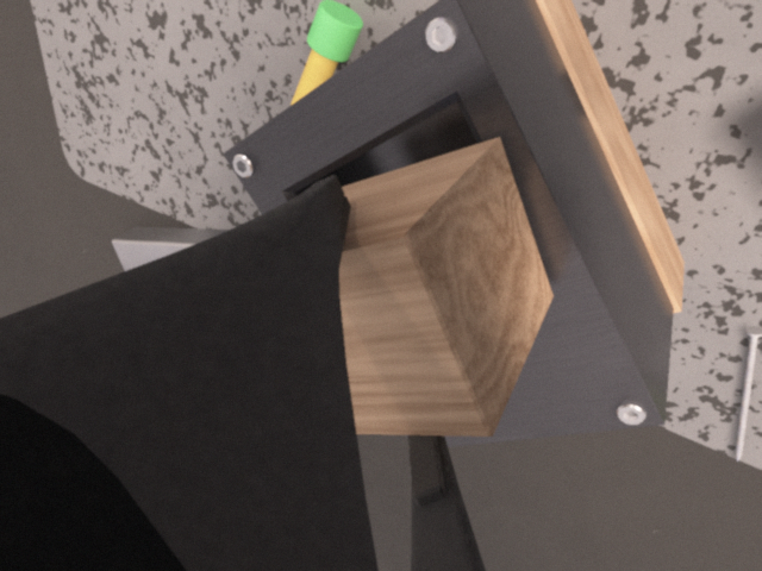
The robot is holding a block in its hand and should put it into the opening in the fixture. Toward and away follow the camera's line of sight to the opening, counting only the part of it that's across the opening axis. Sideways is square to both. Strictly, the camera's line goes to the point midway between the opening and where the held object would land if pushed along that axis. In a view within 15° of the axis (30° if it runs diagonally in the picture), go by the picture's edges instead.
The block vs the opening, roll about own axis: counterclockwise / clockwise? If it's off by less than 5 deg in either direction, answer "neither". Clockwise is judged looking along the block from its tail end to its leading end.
Clockwise
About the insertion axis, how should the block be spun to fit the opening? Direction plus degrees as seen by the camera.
CCW 8°
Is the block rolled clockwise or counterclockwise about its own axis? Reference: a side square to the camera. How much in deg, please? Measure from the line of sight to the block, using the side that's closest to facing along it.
Clockwise, 31 deg
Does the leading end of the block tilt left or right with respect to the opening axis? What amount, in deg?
Right, 1 deg
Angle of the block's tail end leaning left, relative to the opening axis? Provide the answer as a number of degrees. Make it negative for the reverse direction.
1
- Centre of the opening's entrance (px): [402, 224]
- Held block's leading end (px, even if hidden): [426, 242]
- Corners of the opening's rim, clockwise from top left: [290, 195], [453, 104], [532, 259], [364, 313]
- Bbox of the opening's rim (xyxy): [290, 104, 532, 313]
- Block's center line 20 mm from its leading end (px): [388, 284]
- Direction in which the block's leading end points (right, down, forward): [0.45, -0.50, 0.74]
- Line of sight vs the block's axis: 36 deg
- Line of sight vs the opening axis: 35 deg
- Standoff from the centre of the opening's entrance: 2.1 mm
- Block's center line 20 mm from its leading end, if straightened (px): [389, 284]
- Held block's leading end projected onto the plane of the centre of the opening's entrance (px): [429, 238]
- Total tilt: 1 deg
